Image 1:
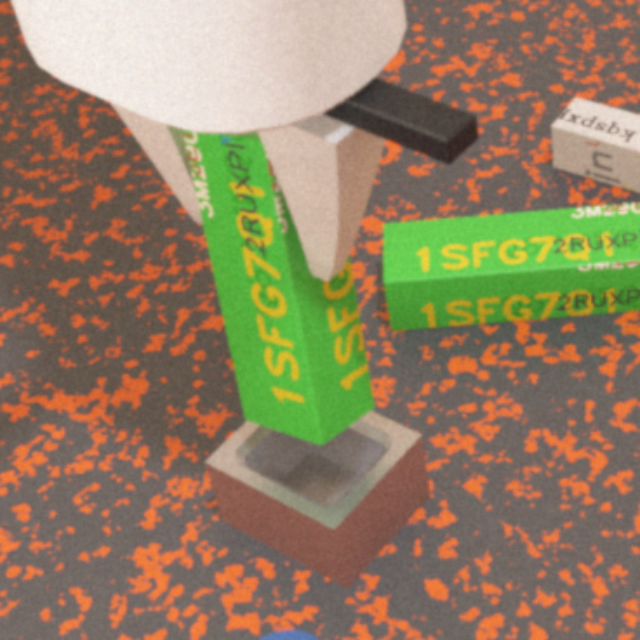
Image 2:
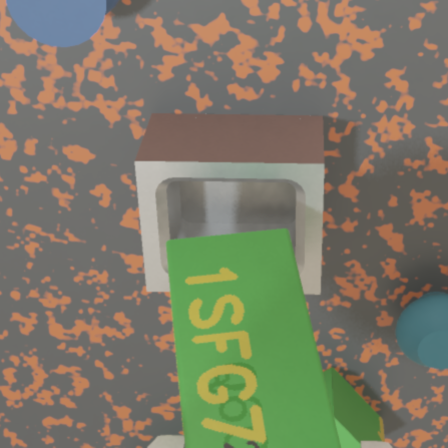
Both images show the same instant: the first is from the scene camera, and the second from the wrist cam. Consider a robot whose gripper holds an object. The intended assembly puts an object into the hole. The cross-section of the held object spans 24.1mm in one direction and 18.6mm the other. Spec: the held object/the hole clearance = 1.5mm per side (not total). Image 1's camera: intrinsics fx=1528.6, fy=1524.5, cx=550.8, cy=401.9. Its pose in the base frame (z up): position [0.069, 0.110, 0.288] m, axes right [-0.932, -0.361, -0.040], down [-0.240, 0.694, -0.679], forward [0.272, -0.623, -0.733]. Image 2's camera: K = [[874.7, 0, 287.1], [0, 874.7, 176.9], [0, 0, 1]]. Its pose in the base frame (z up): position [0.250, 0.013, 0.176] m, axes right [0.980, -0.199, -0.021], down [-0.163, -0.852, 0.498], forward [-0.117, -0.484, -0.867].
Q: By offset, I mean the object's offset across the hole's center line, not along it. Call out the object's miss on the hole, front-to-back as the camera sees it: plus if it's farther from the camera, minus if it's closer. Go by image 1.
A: +1.1 mm
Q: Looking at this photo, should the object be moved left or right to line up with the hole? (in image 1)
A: It should be moved left.
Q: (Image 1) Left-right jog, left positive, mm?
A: 1.0 mm
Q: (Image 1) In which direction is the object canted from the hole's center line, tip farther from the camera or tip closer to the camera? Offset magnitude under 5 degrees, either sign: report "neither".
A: Closer
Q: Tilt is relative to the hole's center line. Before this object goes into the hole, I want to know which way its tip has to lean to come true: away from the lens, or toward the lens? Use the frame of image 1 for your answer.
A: Away from the lens
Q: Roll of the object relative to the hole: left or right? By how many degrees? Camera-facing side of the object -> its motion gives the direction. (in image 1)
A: Left, 0.7 degrees
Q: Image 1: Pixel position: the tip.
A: [310, 413]
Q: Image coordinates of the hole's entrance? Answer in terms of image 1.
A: [313, 448]
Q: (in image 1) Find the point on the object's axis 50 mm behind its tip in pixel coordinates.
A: [271, 212]
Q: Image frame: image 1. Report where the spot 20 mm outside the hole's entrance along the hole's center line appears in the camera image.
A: [299, 389]
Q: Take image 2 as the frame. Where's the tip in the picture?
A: [228, 265]
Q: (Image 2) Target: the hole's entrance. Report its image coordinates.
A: [231, 230]
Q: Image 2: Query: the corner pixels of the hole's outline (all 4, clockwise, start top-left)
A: [164, 185], [296, 187], [295, 273], [170, 271]
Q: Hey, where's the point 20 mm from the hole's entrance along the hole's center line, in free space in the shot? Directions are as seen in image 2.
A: [223, 288]
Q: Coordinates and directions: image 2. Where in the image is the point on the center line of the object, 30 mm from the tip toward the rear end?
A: [248, 391]
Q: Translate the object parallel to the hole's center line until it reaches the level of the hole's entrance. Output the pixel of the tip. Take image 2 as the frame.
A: [232, 236]
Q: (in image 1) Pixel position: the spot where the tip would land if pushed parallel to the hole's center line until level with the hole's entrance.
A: [317, 443]
